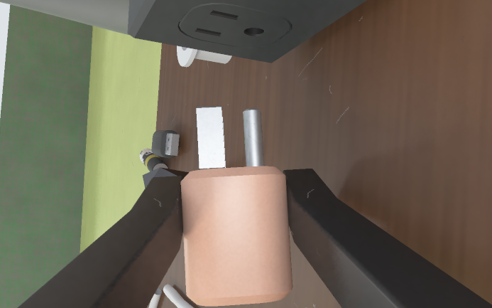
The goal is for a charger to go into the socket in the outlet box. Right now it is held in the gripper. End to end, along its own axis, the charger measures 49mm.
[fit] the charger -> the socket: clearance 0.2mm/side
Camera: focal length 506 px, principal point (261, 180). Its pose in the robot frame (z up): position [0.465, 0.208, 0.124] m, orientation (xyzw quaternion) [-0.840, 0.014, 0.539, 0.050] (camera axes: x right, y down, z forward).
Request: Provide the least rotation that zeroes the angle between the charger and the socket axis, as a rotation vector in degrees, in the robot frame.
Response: [-5, 0, -1]

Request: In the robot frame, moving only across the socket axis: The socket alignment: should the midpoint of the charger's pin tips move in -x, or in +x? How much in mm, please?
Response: 0 mm

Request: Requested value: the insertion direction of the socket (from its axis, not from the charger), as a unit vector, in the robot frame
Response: [0.00, 1.00, 0.00]

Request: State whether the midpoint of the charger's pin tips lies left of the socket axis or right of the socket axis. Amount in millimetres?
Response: Left, 1 mm

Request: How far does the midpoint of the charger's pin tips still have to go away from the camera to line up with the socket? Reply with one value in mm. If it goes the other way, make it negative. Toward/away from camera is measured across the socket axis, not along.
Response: 1

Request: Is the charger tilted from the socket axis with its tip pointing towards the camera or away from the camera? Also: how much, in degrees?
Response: Towards, 1°

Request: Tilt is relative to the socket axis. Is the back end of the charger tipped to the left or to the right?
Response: right

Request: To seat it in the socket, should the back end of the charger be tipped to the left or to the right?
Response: left

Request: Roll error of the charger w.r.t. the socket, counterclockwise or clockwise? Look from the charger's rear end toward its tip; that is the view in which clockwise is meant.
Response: Counterclockwise

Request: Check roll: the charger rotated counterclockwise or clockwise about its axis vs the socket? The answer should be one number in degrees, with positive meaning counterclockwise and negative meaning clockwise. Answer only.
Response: 22
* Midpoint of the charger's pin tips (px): (229, 111)
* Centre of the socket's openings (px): (234, 28)
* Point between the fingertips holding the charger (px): (234, 192)
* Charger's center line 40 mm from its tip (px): (238, 263)
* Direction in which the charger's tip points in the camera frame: [-0.06, -1.00, 0.07]
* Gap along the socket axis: 23 mm
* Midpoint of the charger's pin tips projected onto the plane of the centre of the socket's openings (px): (232, 26)
